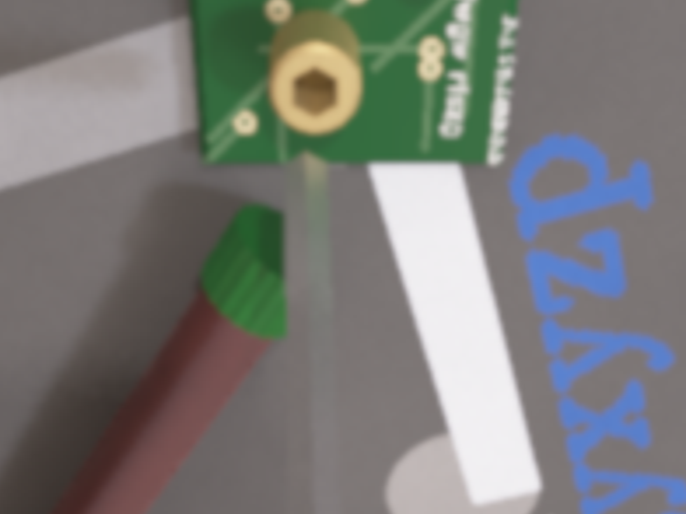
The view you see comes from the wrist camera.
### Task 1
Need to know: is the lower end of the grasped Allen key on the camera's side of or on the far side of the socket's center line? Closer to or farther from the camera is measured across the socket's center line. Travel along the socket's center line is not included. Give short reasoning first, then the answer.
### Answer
Leading end at (305, 173), socket at (314, 92)
Gap along the axis ≈ 5.8 mm
Pushed straight in, it lands at (306, 132)
Its miss has a component of 39.9 px away from the camera
Scale that way ≈ 12.12 px/mm
Offset = 39.9 / 12.12 = 3.3 mm
Final answer: far side

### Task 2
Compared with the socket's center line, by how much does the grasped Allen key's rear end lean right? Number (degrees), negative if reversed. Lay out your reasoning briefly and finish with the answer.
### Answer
Leading end at (305, 173)
30 mm back along its center line: (312, 431)
If it were straight, that would be at (302, 430)
The difference has a component of 9.7 px right
At about 15.07 px/mm, that's 9.7 / 15.07 = 0.6 mm
Its rear end leans asin(0.6 / 30) = 1° that way, so its leading end points left
Final answer: +1

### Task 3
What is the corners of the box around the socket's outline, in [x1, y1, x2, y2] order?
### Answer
[291, 67, 338, 116]

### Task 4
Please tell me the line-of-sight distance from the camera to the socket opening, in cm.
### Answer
12.3 cm

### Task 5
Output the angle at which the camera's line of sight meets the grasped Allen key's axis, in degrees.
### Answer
31 degrees

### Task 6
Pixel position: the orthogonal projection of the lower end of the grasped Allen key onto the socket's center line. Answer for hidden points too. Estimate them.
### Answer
(314, 133)
